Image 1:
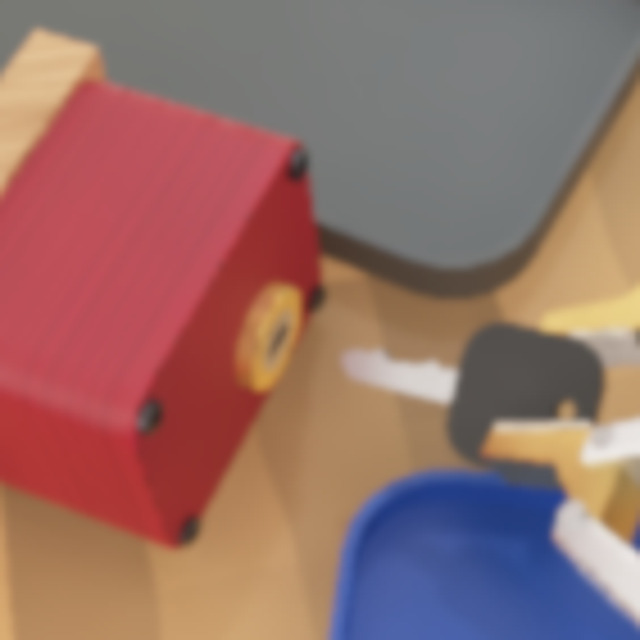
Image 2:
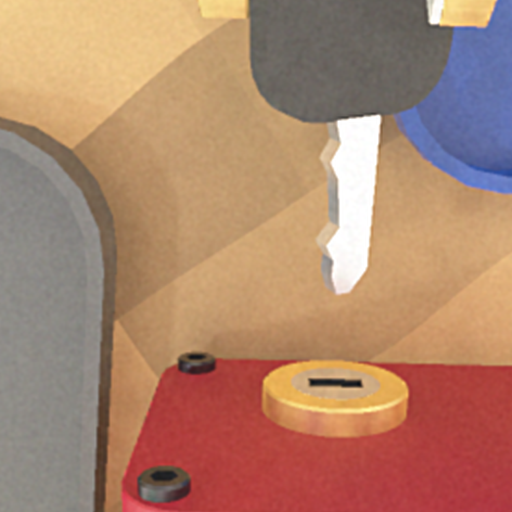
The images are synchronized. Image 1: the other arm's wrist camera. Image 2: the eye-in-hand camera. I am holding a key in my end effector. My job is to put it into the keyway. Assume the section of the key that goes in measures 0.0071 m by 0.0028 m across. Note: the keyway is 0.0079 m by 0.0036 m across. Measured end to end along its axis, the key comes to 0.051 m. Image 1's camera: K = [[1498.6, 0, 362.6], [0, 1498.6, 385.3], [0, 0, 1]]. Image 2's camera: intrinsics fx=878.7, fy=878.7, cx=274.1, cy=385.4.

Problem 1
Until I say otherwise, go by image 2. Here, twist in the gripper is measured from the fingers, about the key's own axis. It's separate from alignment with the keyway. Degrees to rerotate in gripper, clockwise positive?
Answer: +32°
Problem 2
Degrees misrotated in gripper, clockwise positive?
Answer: -32°
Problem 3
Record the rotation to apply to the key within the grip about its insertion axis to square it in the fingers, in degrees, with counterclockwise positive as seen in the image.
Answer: -32°
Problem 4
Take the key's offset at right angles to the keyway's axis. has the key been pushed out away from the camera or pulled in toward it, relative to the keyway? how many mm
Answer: pulled in toward the camera, 1 mm
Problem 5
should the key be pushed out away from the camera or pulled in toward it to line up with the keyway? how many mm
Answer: pushed out away from the camera, 1 mm
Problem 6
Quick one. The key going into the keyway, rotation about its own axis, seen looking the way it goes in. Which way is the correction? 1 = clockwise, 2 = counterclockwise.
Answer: 1
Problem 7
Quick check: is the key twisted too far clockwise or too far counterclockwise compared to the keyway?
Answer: counterclockwise
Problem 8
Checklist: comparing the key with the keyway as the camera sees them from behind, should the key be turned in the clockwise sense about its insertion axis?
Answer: Yes
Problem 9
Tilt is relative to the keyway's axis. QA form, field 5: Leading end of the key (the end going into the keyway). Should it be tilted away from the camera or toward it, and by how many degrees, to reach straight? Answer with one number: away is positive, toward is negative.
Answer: -10°
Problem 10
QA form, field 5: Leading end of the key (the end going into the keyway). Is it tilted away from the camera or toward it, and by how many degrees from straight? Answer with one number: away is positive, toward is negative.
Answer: 10°
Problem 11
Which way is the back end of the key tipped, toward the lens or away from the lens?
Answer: Toward the lens
